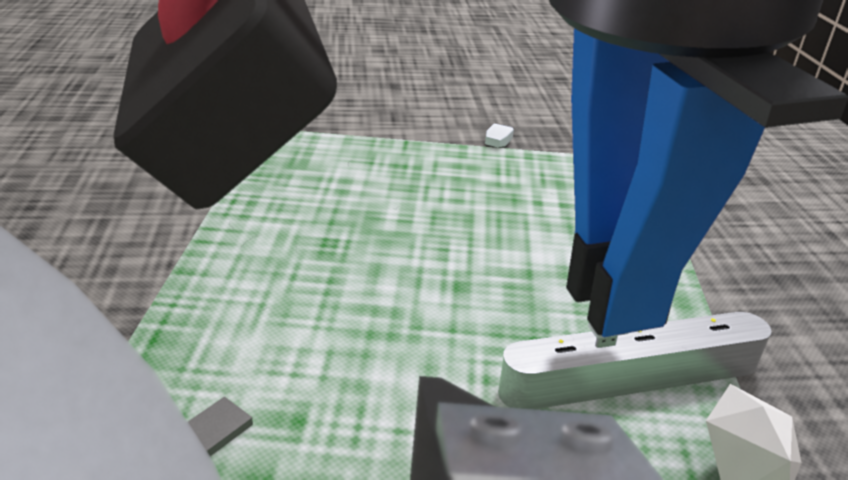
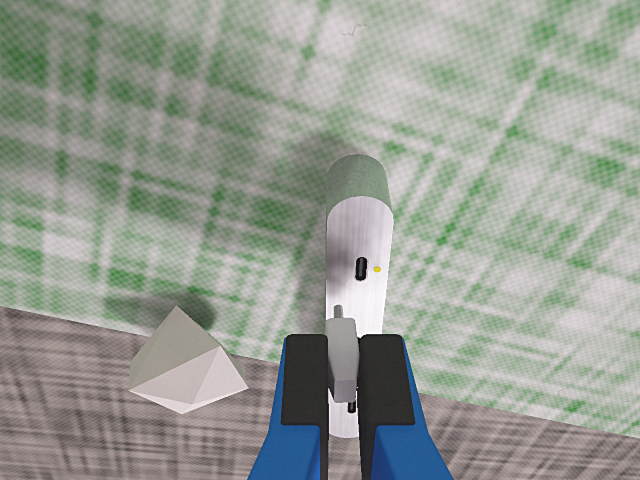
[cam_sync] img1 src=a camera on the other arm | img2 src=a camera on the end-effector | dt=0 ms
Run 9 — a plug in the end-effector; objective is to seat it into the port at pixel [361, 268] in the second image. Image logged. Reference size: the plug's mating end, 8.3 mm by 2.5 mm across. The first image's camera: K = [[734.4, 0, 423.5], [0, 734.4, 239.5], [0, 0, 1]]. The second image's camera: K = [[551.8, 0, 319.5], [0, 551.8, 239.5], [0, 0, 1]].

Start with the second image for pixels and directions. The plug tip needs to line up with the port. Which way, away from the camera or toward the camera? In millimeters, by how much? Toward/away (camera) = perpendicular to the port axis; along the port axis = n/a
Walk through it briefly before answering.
The second image: tip at (337, 314), port at (361, 268)
The first image: tip at (605, 345), port at (565, 349)
Let g be the gap along the axis, d the offset away from the second image's camera, and s the offset to the right in the second image
s ≈ -7.0 mm
In the second image it looks 11.9 mm out along the axis: 0.69 g + 0.72 d + 0.02 s = 11.9
In the first image it looks 13.4 mm across the axis (right is positive): 0.81 d - 0.58 s = 13.4
Solving: g = 5.4 mm, d = 11.5 mm
=> Toward, 11.5 mm

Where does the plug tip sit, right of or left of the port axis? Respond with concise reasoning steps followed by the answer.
Tip at (337, 314), port at (361, 268)
Gap along the axis ≈ 5.3 mm
Pushed straight in, it lands at (337, 299)
Its miss has a component of 25.5 px left
Scale that way ≈ 3.64 px/mm
Offset = 25.5 / 3.64 = 7.0 mm
=> Left

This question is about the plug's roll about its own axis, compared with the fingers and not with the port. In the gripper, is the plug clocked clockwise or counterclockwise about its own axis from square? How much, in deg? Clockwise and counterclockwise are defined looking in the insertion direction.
0 degrees

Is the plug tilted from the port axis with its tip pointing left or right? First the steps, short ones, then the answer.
Tip at (337, 314)
20 mm back along its center line: (343, 374)
If it were straight, that would be at (339, 374)
The difference has a component of 3.7 px right
At about 4.04 px/mm, that's 3.7 / 4.04 = 0.9 mm
Its back end leans asin(0.9 / 20) = 3° that way, so its tip points left
=> Left
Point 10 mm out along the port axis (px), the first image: (570, 328)
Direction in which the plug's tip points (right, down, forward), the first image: [-0.04, 0.85, 0.52]
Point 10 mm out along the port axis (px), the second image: (363, 296)
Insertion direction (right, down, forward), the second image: [0.00, -0.65, 0.76]
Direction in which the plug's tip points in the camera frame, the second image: [-0.05, -0.65, 0.76]
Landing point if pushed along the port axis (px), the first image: (602, 356)

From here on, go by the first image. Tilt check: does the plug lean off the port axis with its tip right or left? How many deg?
Right, 2 degrees
